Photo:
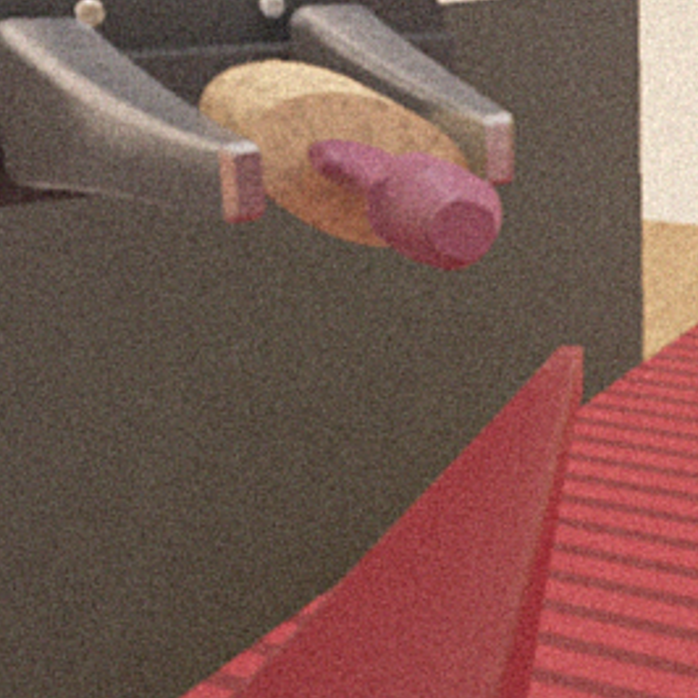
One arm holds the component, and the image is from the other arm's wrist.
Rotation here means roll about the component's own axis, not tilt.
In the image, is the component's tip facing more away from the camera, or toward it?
Toward
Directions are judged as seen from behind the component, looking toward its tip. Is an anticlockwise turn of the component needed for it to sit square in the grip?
No
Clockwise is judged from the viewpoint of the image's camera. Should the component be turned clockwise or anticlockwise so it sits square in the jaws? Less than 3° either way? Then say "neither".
Anticlockwise
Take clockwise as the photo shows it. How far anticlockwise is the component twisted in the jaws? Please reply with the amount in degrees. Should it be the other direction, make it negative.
-26
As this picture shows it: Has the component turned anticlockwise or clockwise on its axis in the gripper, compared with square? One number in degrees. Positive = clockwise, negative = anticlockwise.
26
